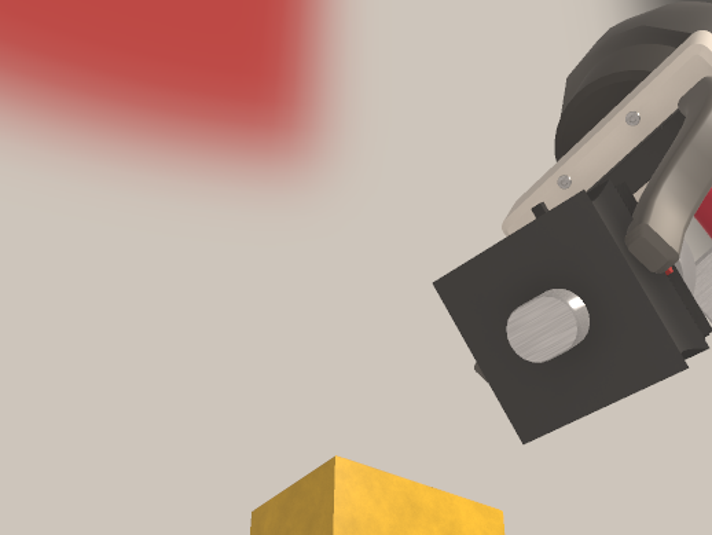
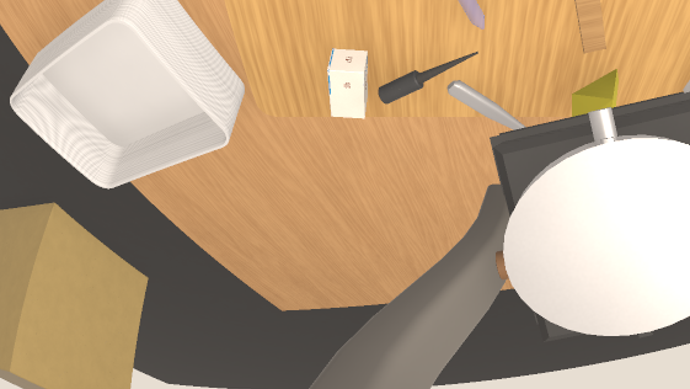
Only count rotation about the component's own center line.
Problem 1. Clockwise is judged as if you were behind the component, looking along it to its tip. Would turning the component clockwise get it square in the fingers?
yes
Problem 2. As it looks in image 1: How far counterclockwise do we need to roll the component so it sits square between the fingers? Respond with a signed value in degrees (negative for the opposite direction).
10.2
